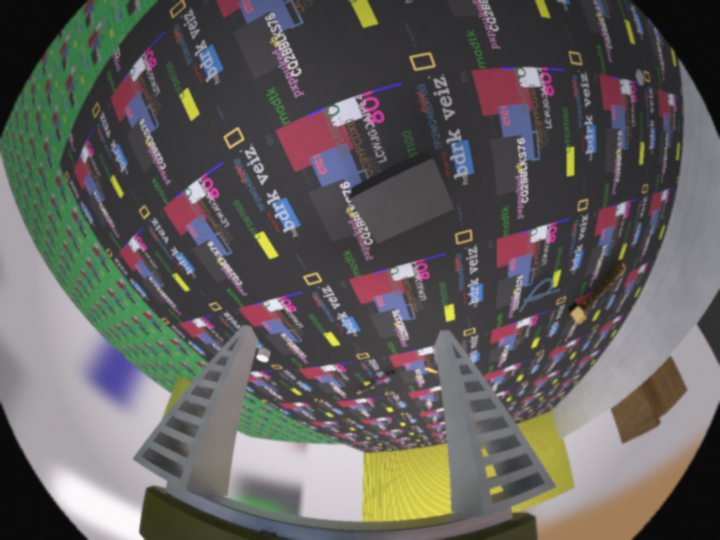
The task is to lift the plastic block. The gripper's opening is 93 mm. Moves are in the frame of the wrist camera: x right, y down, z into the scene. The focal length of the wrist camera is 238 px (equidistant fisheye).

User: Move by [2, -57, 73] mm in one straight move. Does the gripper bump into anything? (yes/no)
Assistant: no

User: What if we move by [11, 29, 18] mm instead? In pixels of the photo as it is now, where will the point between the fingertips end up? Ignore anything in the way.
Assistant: [364, 376]

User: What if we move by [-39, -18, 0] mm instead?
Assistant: [265, 302]
